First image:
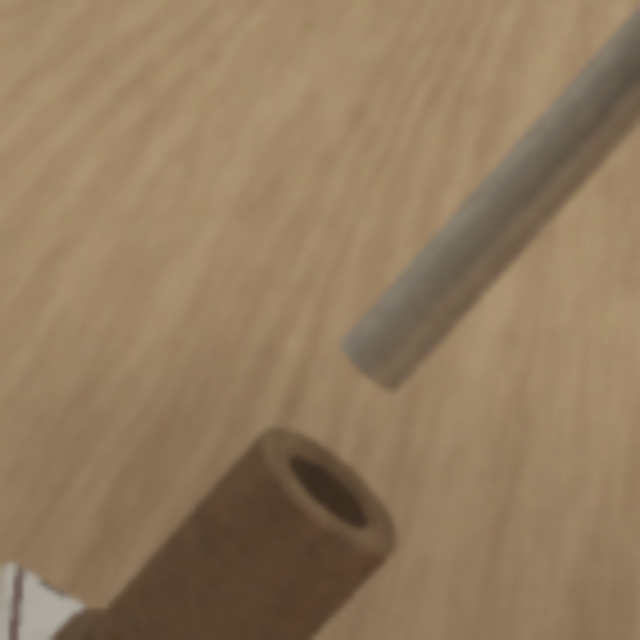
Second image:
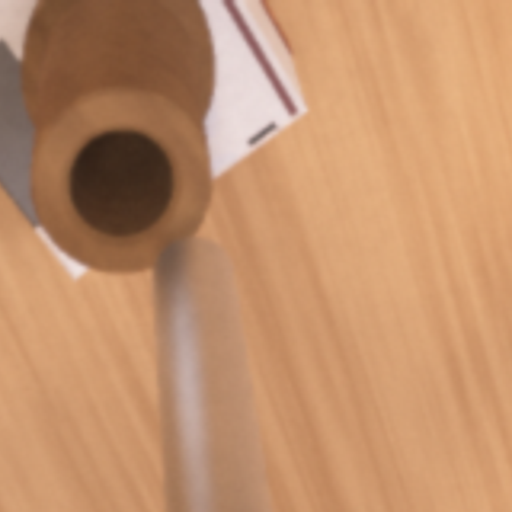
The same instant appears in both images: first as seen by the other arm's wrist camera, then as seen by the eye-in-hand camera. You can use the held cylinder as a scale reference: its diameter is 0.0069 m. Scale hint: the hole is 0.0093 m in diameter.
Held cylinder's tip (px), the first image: (369, 365)
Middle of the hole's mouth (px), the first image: (331, 487)
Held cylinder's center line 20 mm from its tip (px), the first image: (515, 203)
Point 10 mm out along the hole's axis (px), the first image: (403, 408)
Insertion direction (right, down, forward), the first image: [-0.63, 0.72, 0.29]
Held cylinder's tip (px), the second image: (192, 277)
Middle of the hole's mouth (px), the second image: (121, 187)
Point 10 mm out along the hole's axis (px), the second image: (122, 238)
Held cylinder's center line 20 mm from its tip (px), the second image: (206, 404)
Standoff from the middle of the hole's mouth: 9 mm
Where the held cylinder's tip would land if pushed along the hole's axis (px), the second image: (187, 228)
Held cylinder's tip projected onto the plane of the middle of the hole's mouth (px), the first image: (303, 438)

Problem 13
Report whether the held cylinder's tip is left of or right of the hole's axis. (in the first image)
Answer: Left

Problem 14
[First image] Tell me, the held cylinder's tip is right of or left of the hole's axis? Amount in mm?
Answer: 5 mm left

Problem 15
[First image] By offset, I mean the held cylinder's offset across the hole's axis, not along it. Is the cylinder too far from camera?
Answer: Yes

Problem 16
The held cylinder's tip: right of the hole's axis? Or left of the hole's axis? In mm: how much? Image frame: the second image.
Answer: 6 mm right

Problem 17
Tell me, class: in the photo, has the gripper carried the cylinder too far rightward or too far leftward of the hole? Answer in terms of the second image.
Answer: It has carried it too far rightward.
